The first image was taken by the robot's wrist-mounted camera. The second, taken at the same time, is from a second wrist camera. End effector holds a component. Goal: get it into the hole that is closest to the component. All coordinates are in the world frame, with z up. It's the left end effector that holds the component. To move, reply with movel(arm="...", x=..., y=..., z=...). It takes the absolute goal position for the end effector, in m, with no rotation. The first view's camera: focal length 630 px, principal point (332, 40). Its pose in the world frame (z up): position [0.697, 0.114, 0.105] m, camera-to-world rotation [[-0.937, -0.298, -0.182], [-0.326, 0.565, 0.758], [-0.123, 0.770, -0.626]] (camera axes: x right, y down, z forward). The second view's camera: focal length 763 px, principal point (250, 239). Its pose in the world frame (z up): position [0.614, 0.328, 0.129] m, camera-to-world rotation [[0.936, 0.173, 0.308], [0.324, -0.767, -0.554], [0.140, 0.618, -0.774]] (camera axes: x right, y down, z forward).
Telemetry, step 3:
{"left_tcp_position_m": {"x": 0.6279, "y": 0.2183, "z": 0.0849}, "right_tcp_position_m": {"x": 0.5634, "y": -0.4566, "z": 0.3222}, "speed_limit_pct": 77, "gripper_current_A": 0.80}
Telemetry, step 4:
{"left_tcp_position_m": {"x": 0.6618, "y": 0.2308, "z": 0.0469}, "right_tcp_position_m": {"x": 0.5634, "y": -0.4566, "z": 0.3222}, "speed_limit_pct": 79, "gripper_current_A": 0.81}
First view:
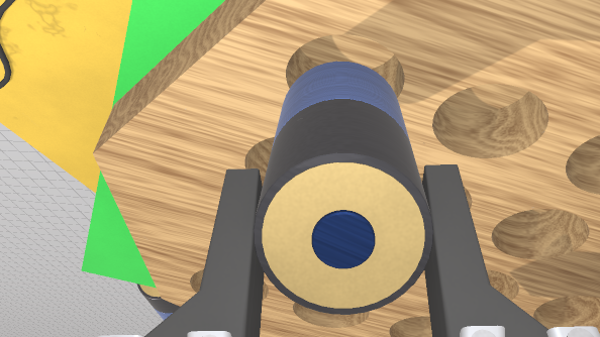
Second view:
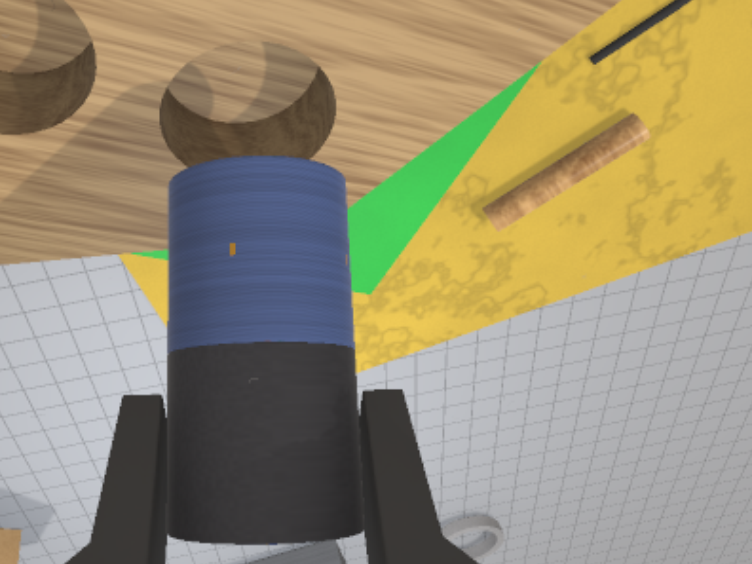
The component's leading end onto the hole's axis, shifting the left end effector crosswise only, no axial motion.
movel(arm="left", x=0.6609, y=0.2327, z=0.0472)
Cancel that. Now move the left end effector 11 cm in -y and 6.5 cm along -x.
movel(arm="left", x=0.5968, y=0.1208, z=0.0469)
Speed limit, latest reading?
79%
